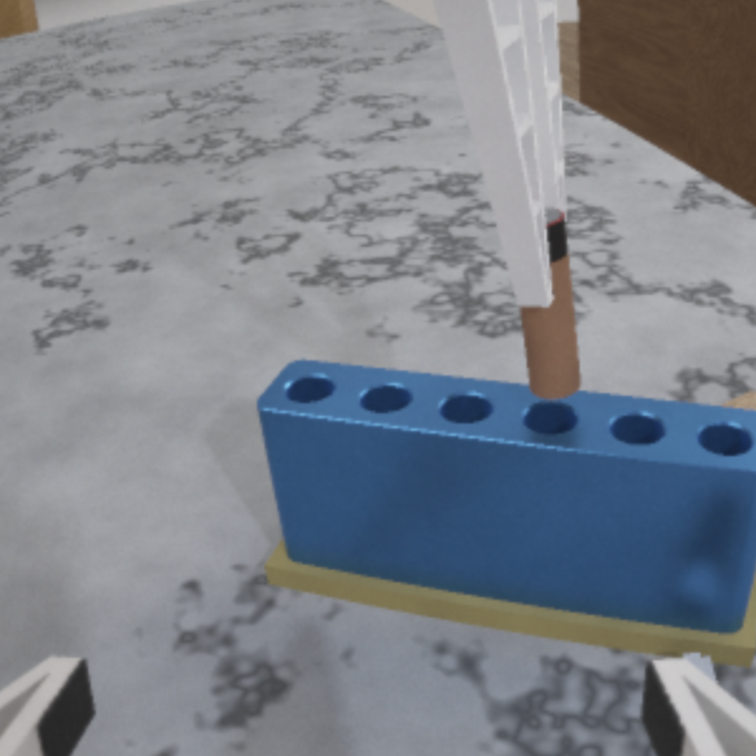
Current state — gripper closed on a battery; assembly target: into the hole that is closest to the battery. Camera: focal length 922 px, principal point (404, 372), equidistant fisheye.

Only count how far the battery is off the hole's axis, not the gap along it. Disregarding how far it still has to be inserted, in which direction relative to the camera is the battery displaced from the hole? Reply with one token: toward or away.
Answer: away

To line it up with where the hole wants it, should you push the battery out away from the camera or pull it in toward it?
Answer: Pull in

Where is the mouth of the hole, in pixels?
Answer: (550, 417)

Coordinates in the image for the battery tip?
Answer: (555, 386)

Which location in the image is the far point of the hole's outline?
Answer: (550, 402)

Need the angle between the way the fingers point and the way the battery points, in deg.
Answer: 0 degrees

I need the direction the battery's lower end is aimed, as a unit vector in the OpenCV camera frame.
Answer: [0.17, 0.86, 0.47]

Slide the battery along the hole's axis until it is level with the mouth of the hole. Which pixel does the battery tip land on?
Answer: (555, 407)

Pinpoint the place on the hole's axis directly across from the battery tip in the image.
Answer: (550, 396)

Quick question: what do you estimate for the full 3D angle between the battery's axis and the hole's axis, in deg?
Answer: 6 degrees

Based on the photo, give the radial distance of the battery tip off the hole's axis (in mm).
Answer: 5 mm
